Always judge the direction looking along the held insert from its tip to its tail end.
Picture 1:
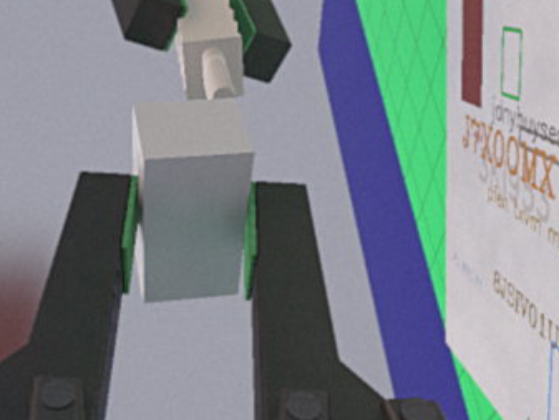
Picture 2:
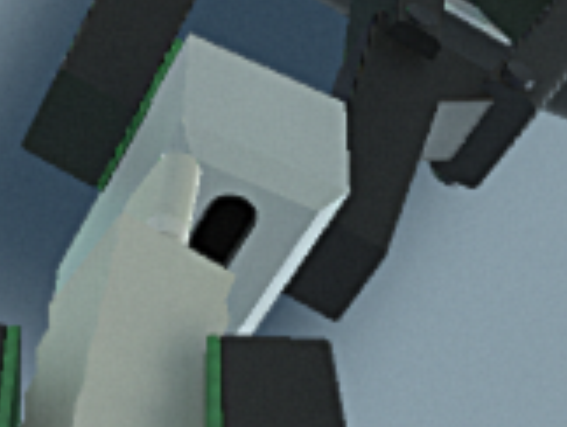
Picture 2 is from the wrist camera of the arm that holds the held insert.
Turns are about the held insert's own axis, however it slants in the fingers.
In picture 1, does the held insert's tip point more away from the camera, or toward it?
toward
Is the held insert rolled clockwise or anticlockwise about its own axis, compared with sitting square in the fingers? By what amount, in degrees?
28 degrees anticlockwise
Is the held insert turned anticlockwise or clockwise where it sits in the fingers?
anticlockwise
